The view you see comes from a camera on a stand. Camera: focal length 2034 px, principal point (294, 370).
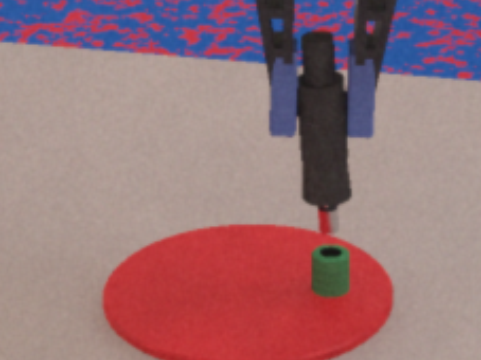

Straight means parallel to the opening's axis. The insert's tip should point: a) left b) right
a

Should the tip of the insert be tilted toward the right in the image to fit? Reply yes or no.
no
